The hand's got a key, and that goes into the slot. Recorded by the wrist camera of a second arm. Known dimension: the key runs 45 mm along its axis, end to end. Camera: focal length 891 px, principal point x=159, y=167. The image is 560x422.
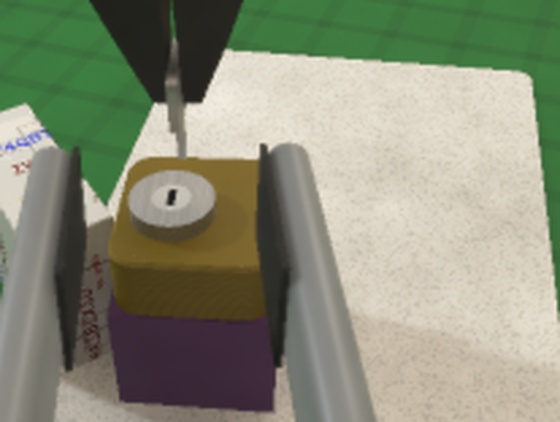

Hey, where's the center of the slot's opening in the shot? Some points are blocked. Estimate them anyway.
x=171, y=197

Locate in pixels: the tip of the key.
x=183, y=157

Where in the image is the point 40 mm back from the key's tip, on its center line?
x=175, y=68

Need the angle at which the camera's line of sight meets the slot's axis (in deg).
50 degrees

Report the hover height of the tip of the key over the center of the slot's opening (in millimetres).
10 mm

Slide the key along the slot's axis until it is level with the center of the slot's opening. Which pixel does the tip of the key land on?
x=184, y=180

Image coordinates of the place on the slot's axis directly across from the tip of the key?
x=169, y=174

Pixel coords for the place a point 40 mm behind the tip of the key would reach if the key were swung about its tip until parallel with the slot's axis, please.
x=176, y=58

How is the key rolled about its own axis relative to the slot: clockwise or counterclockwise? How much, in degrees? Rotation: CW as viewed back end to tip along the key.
Unclear from this view: somewhere between 30 degrees clockwise and 13 degrees counterclockwise. I'd look again from closer, or from another side.

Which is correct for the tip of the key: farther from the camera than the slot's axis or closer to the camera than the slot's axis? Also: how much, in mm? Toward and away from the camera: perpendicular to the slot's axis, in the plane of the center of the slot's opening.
farther, 9 mm

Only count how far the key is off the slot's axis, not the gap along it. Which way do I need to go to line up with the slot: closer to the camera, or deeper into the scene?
Closer to the camera.

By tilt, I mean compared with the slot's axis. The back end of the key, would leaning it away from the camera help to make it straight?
Yes

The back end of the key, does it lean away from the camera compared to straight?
No
